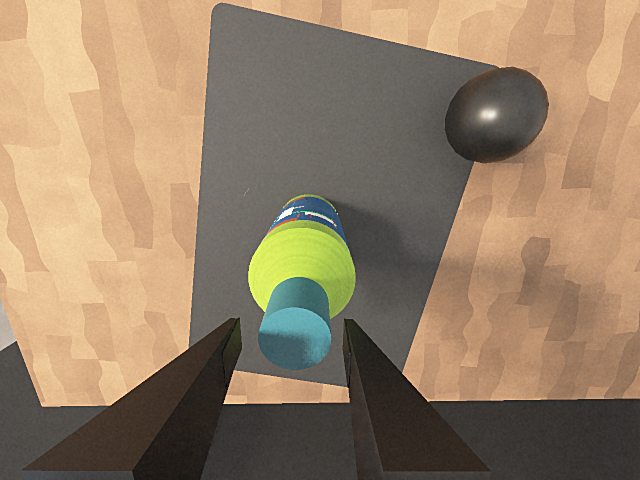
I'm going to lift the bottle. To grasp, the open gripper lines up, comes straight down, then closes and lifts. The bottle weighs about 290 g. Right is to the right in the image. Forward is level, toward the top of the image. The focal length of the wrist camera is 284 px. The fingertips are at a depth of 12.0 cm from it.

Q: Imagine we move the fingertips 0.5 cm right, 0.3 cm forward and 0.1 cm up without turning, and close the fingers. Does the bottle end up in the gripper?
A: Yes.

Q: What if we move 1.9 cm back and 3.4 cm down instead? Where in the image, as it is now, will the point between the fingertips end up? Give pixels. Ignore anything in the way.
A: [299, 325]

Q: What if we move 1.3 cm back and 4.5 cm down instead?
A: [299, 305]

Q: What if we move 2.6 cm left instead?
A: [229, 333]

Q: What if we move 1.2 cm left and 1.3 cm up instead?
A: [256, 355]
